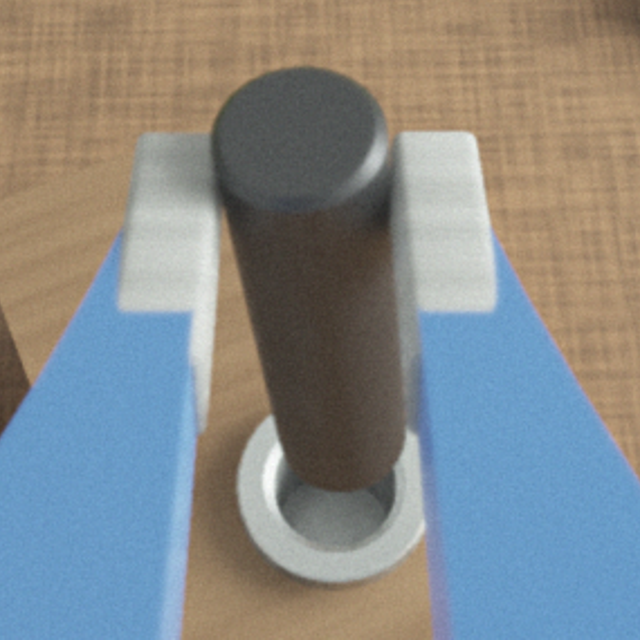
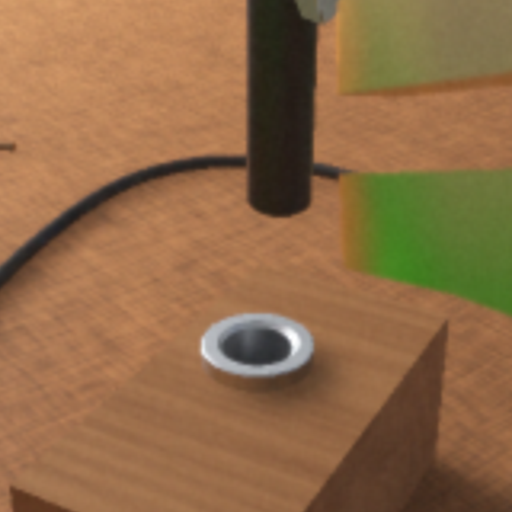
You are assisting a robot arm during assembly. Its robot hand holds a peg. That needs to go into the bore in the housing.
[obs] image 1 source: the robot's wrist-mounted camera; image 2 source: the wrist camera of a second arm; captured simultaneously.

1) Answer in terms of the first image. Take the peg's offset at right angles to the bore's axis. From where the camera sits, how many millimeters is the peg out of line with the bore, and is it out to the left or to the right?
0.7 mm, to the right

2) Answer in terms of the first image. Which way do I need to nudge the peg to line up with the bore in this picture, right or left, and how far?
Left, 0.7 mm

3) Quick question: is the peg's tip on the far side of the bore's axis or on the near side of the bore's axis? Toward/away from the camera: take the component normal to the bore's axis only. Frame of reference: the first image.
near side

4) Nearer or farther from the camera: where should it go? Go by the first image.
farther

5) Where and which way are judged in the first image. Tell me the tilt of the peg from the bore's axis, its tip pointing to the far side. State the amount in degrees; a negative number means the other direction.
-3.3

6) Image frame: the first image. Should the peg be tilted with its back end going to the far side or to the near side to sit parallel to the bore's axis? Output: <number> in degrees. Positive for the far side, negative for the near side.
-3.3
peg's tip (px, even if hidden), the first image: (342, 434)
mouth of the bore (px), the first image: (335, 481)
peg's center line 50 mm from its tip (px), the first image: (310, 217)
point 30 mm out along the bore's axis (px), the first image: (338, 405)
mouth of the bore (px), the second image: (257, 342)
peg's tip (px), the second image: (279, 202)
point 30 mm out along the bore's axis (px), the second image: (258, 235)
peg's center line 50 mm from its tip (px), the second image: (282, 4)
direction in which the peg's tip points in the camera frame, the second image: [-0.02, 0.85, 0.52]
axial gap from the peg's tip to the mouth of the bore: 36.9 mm
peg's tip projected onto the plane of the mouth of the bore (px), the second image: (276, 333)
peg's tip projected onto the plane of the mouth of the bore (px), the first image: (337, 524)

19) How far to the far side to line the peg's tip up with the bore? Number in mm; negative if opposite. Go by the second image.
-4.0

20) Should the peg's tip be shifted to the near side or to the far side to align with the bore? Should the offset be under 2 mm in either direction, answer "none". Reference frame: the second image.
near side

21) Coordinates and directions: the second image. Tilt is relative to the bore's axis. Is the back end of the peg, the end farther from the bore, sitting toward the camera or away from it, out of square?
Toward the camera

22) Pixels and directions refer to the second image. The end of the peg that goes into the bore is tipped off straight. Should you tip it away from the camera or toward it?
toward
